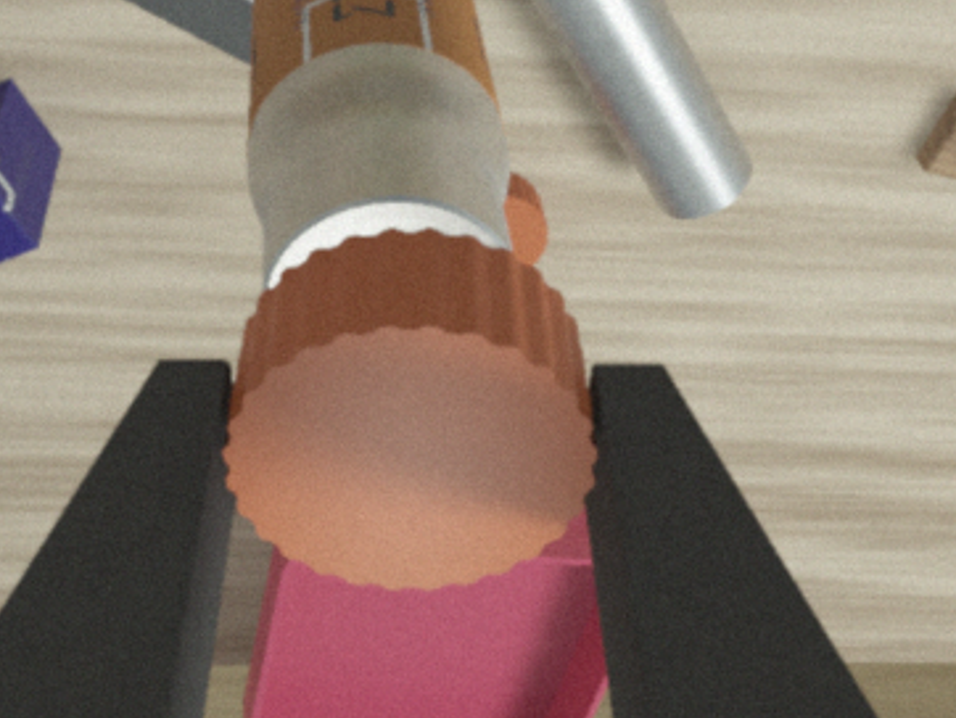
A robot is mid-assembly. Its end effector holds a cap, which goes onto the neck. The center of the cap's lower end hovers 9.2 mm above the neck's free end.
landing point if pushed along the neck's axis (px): (404, 299)
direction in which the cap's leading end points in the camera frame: [-0.01, -0.59, 0.81]
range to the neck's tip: 13.1 cm
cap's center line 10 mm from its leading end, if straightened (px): (420, 444)

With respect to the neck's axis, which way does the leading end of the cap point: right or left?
right

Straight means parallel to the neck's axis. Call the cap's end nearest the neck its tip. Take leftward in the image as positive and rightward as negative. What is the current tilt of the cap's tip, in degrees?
-4.5°
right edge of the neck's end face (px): (514, 290)

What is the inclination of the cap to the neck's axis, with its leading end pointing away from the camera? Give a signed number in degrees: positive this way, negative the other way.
1.3

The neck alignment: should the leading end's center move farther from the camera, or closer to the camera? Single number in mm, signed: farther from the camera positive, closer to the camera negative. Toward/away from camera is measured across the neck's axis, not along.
0.3
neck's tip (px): (391, 303)
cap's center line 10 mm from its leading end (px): (410, 443)
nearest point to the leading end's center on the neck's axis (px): (398, 368)
